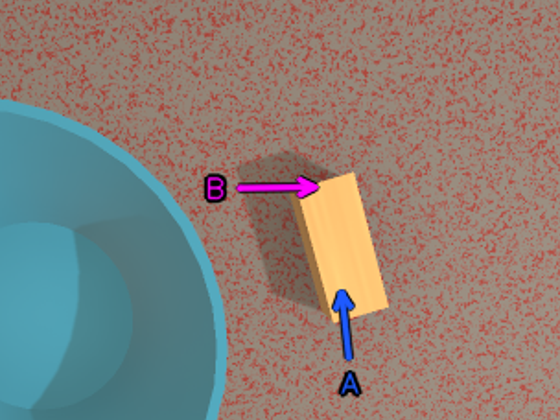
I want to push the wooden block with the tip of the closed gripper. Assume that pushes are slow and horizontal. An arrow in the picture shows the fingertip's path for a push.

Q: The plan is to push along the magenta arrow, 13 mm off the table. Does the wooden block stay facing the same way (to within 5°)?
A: No
